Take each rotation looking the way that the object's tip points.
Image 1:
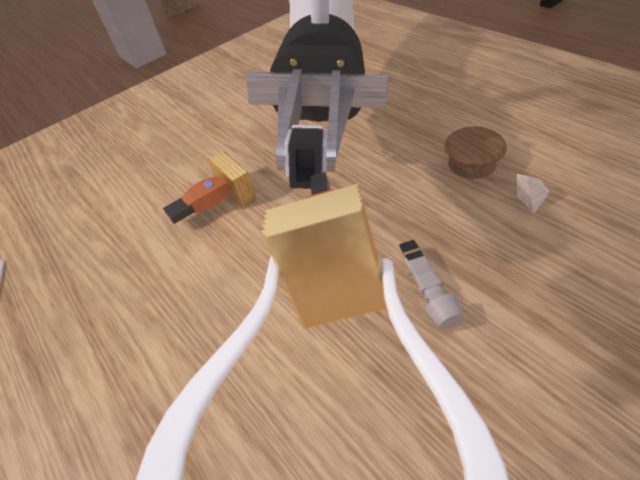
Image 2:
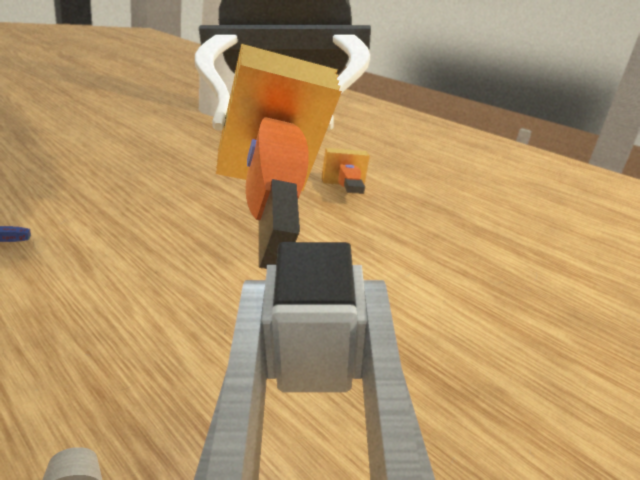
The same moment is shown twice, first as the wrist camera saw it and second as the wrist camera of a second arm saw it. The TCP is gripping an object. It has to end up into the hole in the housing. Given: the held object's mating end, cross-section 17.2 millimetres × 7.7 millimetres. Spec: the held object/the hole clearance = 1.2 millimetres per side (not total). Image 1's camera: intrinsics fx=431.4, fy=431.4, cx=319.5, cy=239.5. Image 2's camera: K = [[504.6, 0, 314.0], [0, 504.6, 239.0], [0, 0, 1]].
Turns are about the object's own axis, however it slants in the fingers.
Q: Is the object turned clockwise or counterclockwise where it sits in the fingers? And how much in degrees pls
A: counterclockwise, 18°
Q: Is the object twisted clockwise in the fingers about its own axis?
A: no
